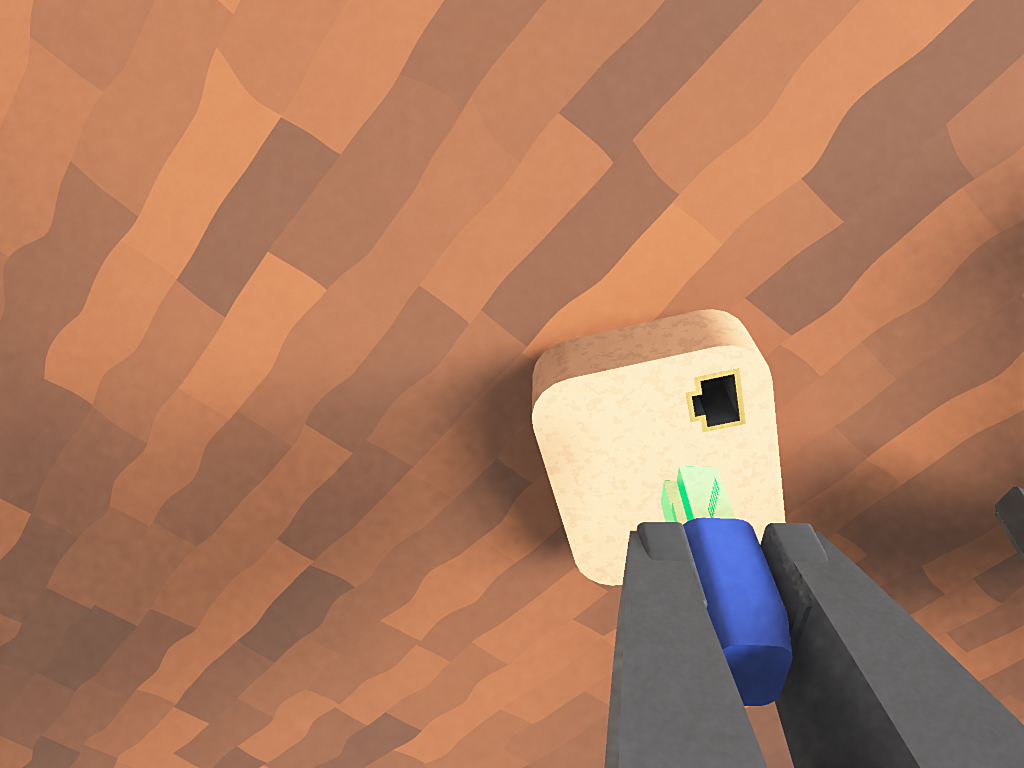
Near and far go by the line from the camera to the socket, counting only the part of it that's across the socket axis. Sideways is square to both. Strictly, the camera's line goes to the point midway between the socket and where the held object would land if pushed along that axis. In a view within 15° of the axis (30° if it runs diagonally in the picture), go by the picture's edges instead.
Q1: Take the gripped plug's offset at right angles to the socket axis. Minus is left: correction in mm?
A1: 10.8 mm
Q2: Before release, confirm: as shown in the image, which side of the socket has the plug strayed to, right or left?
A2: Left
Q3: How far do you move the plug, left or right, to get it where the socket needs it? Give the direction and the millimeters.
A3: 10.8 mm right
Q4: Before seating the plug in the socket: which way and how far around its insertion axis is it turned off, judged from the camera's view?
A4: clockwise 16.1°
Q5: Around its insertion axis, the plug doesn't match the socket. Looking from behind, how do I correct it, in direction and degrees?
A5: Counter-clockwise by 16.1°
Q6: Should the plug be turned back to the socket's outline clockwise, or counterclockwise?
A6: counterclockwise
